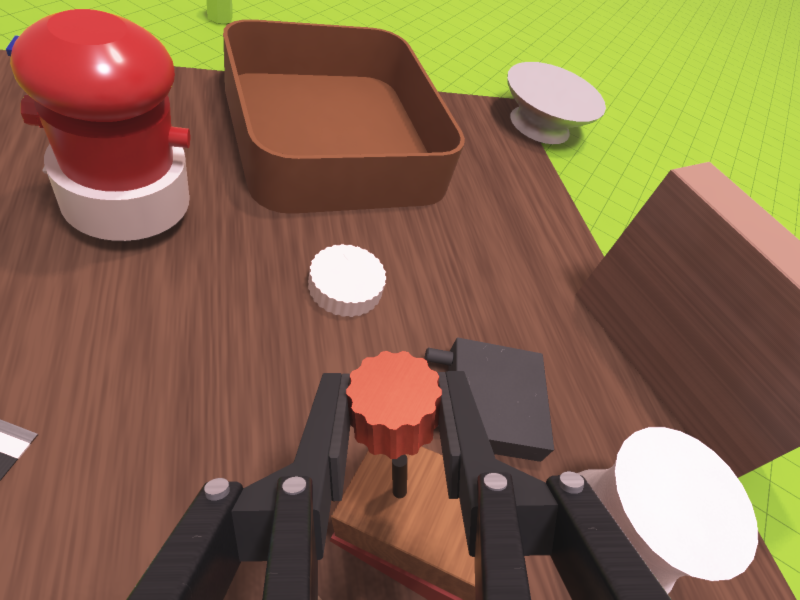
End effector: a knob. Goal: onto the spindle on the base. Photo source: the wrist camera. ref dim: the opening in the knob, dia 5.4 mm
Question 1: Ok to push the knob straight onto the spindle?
No. Shift the knob 2 mm right and 3 mm away from the camera. Then guide it straight on.
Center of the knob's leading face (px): (394,418)
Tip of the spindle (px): (399,459)
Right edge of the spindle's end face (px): (407,459)
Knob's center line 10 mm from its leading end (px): (394,398)
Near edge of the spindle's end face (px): (399,466)
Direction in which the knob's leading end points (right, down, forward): [0.00, 0.70, 0.71]
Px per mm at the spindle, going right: 3.1
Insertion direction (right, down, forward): [0.00, 0.70, 0.71]
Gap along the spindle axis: 28 mm
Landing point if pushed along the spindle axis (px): (394,466)
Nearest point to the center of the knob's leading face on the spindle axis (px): (399,410)
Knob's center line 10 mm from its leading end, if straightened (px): (393,398)
